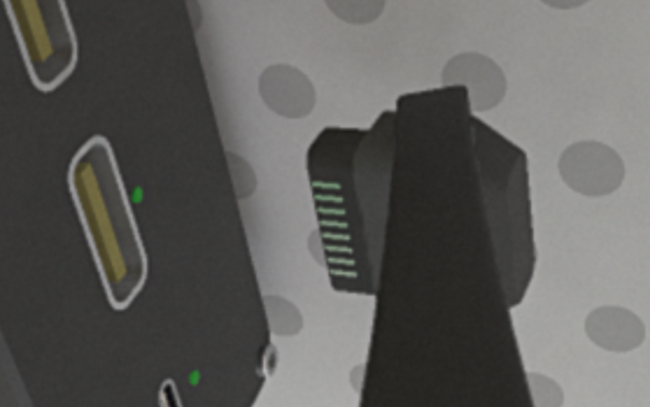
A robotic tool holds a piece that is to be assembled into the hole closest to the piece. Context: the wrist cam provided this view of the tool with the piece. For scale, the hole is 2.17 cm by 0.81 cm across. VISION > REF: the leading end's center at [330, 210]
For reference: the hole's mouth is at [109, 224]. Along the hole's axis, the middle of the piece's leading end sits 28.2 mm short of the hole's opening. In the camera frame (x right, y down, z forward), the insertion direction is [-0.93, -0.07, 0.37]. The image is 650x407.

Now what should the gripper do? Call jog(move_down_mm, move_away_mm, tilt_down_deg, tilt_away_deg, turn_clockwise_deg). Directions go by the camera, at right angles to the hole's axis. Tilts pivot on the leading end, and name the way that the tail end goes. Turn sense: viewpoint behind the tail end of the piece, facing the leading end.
jog(3.8, -4.8, -1, 2, -1)

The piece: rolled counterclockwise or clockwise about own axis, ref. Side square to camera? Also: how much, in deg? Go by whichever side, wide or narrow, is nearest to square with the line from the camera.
36 degrees counterclockwise
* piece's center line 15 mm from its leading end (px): [446, 221]
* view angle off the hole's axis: 57 degrees
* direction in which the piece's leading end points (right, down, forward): [-0.91, -0.09, 0.40]
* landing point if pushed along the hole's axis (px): [132, 196]
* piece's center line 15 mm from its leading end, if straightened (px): [448, 219]
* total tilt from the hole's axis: 2 degrees
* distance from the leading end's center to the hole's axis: 6.1 mm
